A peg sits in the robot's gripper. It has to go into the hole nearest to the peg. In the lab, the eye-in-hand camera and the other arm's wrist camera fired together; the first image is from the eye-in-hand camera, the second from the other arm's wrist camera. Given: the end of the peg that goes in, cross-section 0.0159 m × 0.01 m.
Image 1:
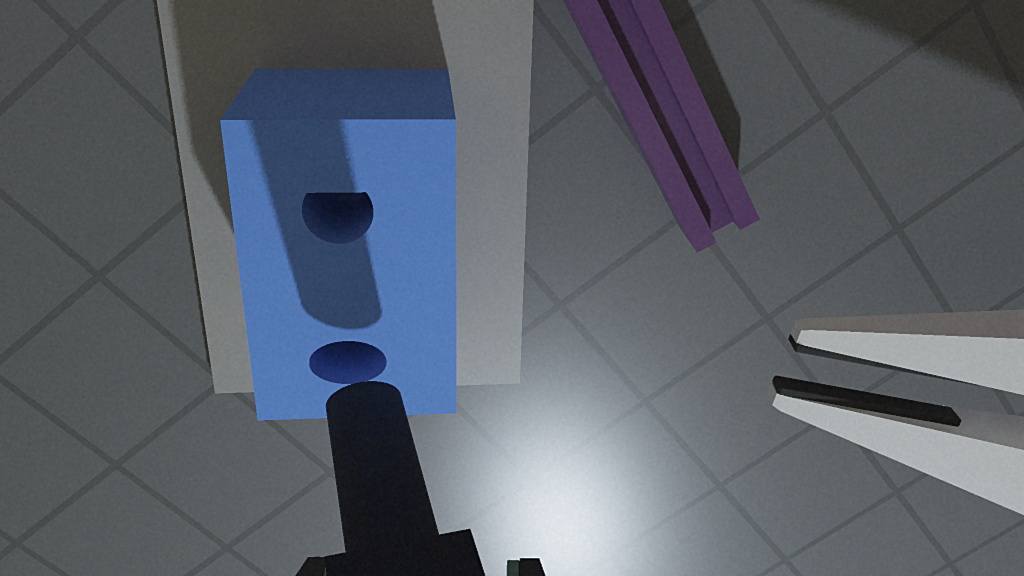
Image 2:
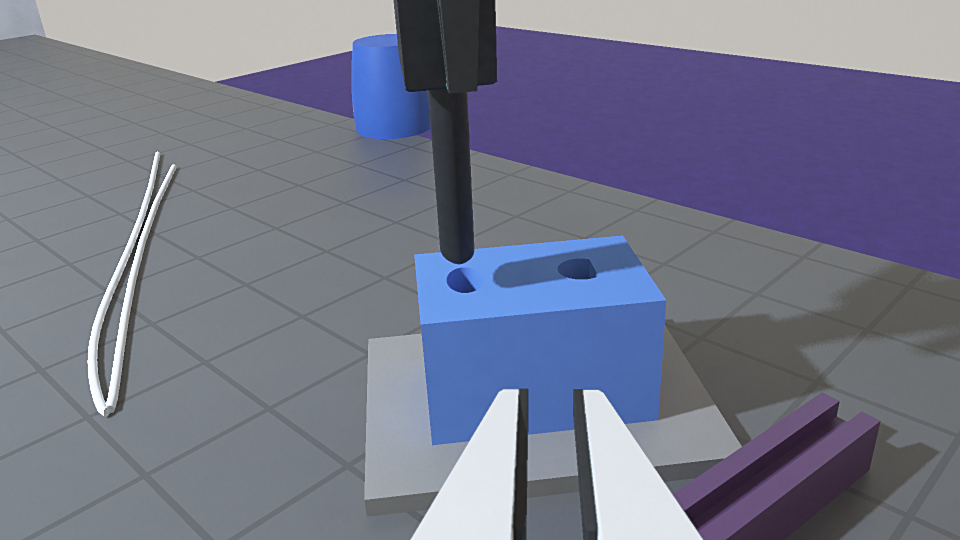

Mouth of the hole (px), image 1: (347,362)
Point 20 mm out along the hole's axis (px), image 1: (341,414)
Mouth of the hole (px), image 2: (464,279)
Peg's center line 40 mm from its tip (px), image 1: (389,528)
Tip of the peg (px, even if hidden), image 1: (363,399)
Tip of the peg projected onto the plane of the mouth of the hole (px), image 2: (459,286)
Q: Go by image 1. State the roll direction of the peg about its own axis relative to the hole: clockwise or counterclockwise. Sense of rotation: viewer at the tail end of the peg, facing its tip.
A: Counterclockwise
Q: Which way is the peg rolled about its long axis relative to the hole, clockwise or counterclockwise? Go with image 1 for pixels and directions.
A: Counterclockwise
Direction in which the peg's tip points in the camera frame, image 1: [-0.26, -0.45, 0.86]
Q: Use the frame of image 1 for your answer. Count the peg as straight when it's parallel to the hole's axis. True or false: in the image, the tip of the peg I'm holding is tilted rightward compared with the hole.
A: False
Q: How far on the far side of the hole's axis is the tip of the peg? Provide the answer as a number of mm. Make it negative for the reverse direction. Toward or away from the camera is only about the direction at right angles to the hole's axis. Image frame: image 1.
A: 1.3
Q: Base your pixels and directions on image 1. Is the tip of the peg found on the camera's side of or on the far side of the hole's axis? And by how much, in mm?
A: Far side, 1.3 mm
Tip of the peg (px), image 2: (457,250)
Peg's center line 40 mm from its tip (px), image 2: (449,125)
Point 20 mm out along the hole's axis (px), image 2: (461,219)
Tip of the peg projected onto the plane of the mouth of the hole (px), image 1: (366,369)
